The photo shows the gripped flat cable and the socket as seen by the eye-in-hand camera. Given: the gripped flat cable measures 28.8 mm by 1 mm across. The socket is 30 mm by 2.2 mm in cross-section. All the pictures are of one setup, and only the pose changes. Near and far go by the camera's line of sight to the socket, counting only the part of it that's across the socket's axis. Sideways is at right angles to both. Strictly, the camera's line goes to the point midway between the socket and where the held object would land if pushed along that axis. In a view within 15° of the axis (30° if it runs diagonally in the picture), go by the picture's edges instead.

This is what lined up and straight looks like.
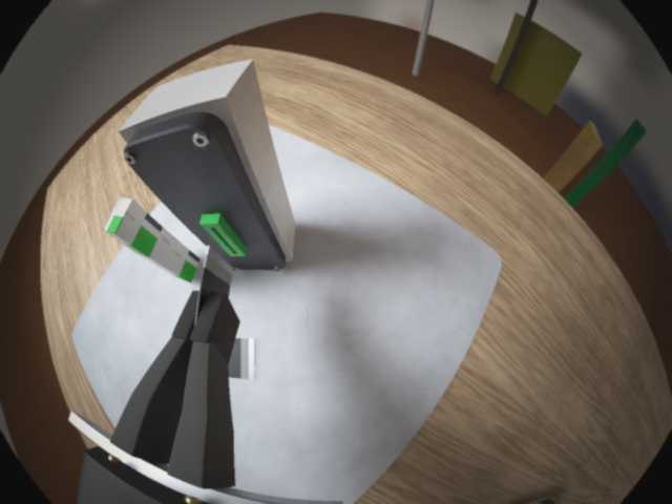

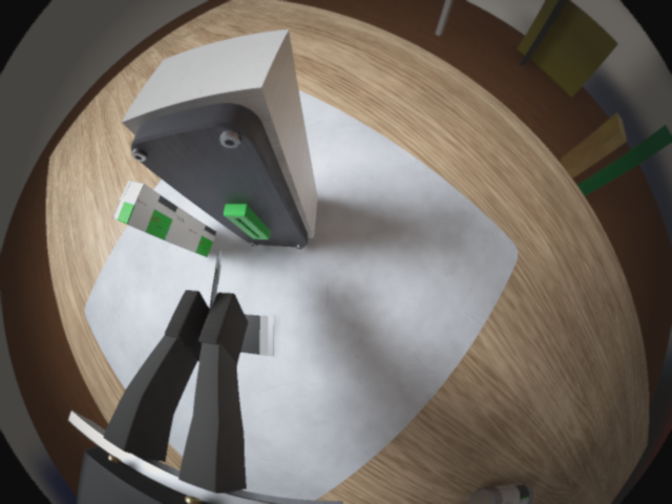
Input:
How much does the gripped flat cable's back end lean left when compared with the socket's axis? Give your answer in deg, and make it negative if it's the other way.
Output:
1.9

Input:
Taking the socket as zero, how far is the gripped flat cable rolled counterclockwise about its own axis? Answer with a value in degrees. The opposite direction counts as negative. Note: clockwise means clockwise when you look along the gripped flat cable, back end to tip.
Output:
-25.6

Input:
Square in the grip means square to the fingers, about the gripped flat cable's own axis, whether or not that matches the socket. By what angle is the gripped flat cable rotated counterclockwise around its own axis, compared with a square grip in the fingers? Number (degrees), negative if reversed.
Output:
-25.6

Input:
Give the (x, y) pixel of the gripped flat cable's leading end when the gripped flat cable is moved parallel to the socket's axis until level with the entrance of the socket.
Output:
(224, 229)

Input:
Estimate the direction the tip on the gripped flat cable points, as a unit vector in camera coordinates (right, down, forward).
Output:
[0.00, -0.92, 0.40]

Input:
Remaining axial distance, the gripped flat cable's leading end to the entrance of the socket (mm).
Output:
15 mm

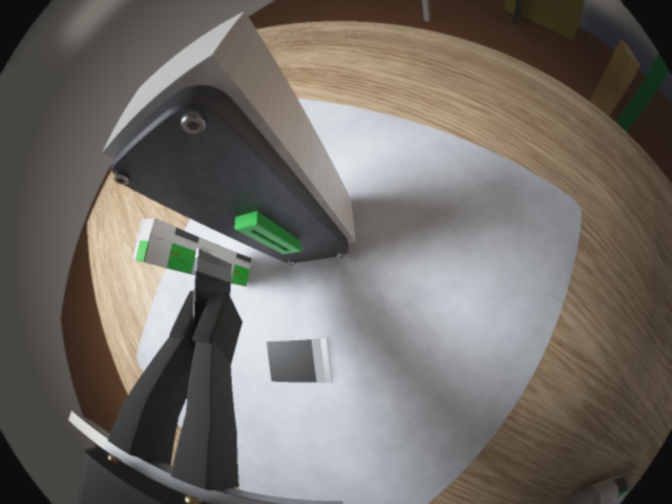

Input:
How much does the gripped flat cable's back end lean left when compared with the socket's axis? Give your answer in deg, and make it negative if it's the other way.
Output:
0.8

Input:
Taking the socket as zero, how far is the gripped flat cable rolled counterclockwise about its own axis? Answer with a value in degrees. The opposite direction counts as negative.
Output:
-8.2

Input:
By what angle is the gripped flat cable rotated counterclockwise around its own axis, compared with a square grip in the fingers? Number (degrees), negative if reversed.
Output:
8.2

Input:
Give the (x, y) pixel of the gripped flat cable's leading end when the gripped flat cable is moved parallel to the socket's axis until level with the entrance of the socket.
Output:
(216, 254)

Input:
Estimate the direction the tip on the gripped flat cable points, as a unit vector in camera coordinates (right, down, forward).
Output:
[-0.07, -0.95, 0.29]

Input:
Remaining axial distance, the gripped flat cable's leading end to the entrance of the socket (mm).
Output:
1 mm

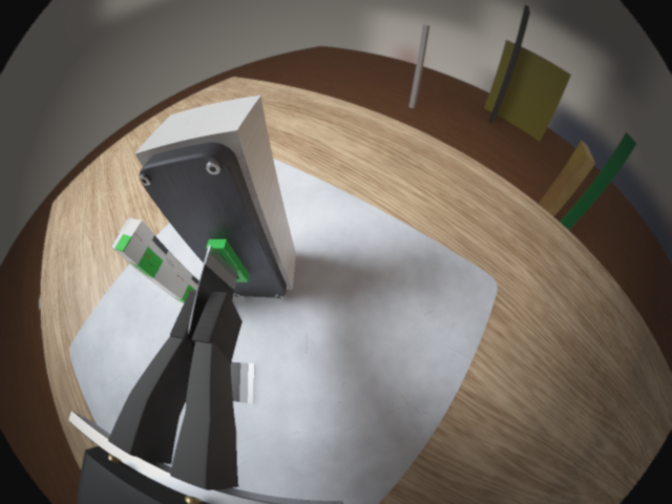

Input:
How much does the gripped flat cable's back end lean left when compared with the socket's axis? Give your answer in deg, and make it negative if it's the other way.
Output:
0.0

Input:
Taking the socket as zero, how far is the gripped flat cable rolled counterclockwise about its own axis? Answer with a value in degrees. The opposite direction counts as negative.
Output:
7.0

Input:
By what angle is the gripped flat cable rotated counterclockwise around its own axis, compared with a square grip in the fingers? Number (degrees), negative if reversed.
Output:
6.9

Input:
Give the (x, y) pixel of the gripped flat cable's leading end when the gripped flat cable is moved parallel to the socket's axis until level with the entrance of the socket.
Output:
(224, 260)

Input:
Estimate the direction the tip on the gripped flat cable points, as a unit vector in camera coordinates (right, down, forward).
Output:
[0.00, -0.85, 0.53]

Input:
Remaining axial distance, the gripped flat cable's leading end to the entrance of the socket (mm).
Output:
0 mm

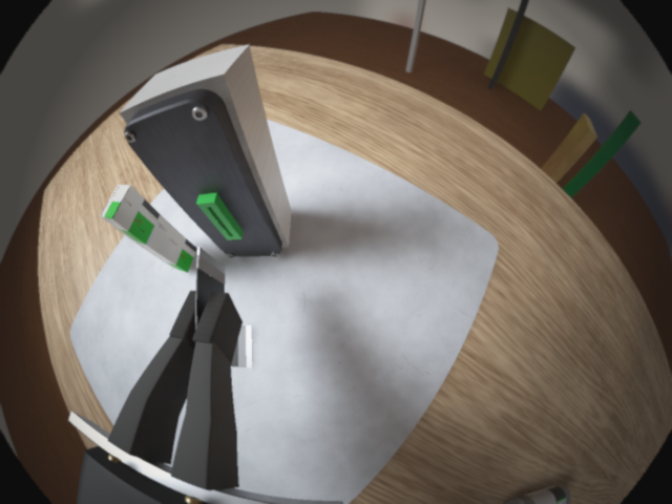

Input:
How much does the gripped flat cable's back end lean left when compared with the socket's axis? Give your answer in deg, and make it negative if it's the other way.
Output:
-6.6

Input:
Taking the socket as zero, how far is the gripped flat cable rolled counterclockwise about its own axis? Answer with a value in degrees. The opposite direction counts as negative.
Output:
0.0

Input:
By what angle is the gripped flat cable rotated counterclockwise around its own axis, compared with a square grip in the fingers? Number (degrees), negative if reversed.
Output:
-0.1

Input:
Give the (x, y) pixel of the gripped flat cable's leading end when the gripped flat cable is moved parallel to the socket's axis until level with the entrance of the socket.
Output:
(218, 227)

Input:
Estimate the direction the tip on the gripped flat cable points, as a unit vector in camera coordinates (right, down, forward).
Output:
[-0.15, -0.92, 0.37]

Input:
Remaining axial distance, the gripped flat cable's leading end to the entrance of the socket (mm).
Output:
18 mm

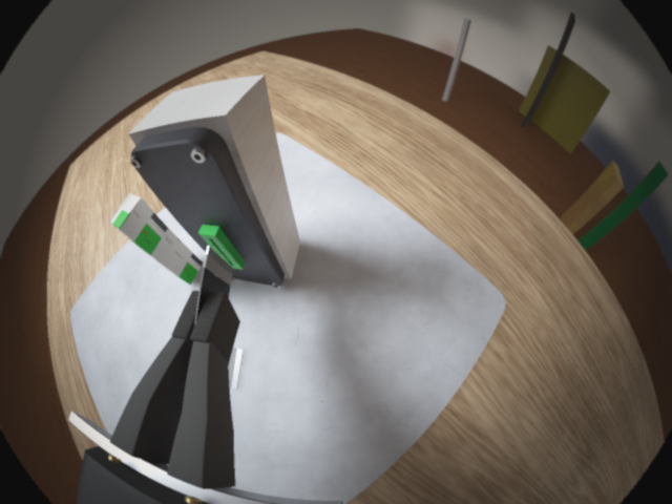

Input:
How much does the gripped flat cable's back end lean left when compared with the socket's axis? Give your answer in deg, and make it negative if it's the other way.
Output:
-8.8

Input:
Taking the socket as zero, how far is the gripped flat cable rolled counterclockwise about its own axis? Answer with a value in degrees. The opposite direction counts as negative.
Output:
0.0

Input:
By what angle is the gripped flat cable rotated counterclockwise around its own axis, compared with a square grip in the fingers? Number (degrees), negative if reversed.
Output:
0.0

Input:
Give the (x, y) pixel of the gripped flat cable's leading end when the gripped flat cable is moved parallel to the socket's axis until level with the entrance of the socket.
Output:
(224, 251)

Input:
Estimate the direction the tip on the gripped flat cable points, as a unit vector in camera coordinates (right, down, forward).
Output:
[0.00, -0.92, 0.40]

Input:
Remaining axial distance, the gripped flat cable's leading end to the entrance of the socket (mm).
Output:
4 mm
